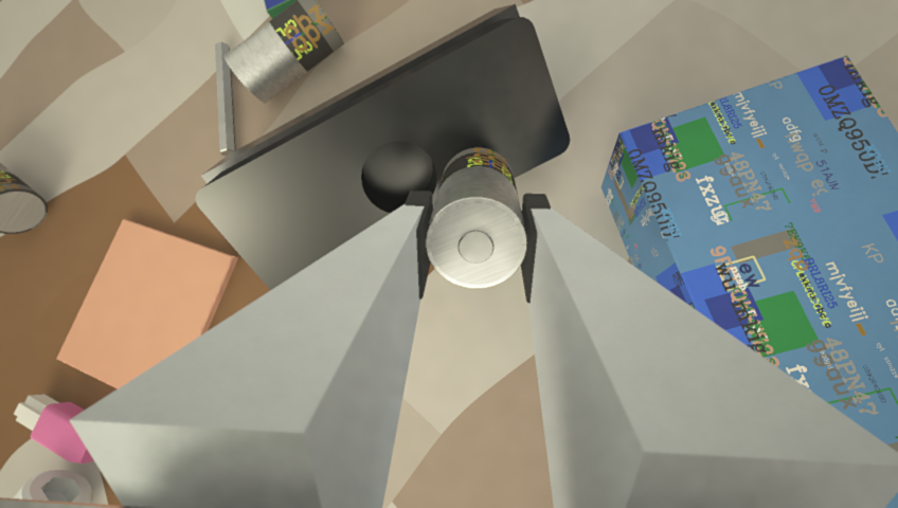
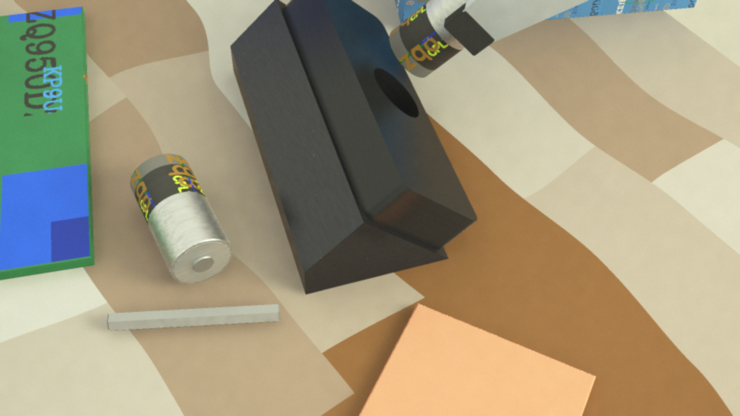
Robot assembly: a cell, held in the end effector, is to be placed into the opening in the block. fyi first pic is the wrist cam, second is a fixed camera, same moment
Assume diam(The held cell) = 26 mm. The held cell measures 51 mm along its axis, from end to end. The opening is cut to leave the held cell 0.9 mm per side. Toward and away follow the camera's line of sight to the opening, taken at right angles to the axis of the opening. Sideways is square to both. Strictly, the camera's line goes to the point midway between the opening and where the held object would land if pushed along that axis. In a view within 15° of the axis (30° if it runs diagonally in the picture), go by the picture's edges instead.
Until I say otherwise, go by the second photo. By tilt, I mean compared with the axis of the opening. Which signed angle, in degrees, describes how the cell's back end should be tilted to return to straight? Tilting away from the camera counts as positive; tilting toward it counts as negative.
+11°
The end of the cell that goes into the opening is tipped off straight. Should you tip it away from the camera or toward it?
toward
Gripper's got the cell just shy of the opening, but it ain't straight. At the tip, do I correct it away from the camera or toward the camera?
Toward
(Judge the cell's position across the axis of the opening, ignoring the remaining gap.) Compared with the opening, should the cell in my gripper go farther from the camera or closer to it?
It should go closer to the camera.
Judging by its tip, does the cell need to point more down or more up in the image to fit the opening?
down
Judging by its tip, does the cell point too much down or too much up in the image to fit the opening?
up
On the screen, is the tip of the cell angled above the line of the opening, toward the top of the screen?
Yes
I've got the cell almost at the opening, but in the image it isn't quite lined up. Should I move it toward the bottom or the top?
bottom
